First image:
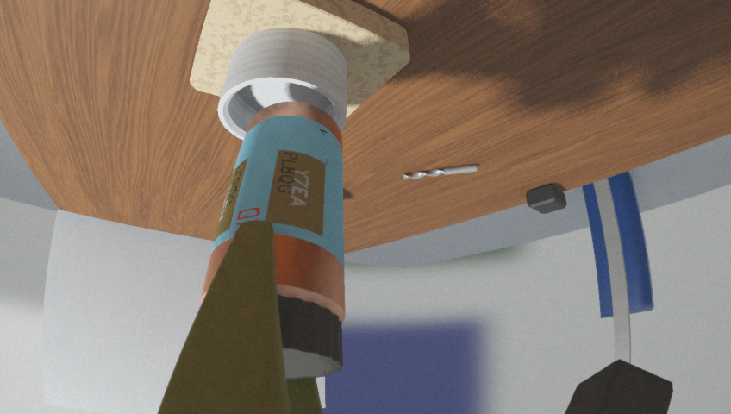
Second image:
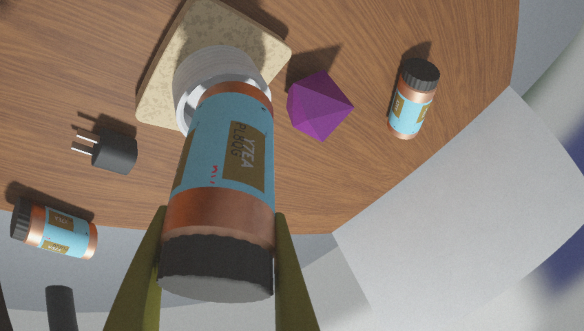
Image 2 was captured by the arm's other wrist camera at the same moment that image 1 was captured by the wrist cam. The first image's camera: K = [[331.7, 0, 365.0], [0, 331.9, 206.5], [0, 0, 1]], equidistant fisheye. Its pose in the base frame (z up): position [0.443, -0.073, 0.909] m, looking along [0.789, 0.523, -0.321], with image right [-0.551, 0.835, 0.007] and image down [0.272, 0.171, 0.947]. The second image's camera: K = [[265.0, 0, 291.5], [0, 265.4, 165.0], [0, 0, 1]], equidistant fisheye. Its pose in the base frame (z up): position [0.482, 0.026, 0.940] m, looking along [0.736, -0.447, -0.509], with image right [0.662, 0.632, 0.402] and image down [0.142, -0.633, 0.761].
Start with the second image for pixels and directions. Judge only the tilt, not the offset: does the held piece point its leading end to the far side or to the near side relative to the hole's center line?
far side

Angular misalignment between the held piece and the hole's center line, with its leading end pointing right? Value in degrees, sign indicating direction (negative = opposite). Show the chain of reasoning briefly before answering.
Leading end at (235, 111)
50 mm back along its center line: (223, 193)
If it were straight, that would be at (269, 191)
The difference has a component of 42.7 px left
At about 2.53 px/mm, that's 42.7 / 2.53 = 16.9 mm
Its rear end leans asin(16.9 / 50) = 20° that way, so its leading end points right
Answer: 20

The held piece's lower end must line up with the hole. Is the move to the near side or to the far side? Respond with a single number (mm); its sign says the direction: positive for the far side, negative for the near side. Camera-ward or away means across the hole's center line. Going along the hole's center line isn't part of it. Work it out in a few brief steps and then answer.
The second image: leading end at (235, 111), hole at (225, 111)
The first image: leading end at (294, 139), hole at (281, 119)
Let g be the gap along the axis, d the offset away from the second image's camera, and s the offset to the right in the second image
s ≈ 4.8 mm
In the second image it looks 2.0 mm out along the axis: 0.68 g + 0.73 d - 0.02 s = 2.0
In the first image it looks 6.5 mm across the axis (right is positive): -0.84 d + 0.55 s = 6.5
Solving: g = 8.0 mm, d = -4.6 mm
Answer: 4.6

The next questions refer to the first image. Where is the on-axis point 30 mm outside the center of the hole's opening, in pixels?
(273, 186)

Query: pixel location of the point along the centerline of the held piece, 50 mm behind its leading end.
(279, 241)

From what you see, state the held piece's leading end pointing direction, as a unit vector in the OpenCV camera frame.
[-0.05, -0.76, 0.64]

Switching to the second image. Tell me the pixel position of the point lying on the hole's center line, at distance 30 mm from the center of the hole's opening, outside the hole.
(240, 151)

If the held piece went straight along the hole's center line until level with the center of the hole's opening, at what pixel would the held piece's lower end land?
(231, 102)

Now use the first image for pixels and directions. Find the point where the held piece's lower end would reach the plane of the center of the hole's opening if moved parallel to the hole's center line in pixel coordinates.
(296, 123)

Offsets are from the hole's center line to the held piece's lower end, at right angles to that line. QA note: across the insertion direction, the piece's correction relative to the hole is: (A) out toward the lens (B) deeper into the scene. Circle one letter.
A
